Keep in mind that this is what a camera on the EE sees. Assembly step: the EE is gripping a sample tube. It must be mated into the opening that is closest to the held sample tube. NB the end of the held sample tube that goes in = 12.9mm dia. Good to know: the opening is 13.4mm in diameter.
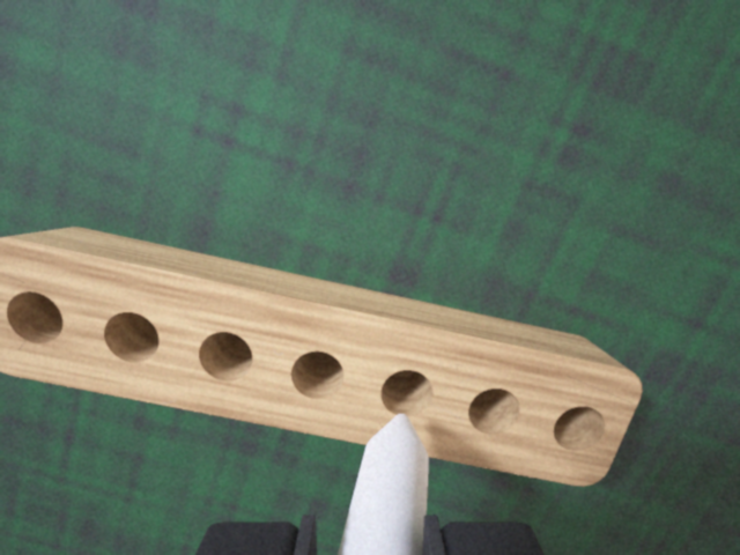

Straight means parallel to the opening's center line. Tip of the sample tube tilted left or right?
Right

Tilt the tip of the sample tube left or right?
Left

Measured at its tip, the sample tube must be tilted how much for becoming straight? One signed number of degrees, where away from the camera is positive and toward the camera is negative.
+3°

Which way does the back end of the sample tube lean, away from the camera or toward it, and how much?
Away from the camera, 3 degrees.

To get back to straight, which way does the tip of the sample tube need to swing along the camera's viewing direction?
Away from the camera

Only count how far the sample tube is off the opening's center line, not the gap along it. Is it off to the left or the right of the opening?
left
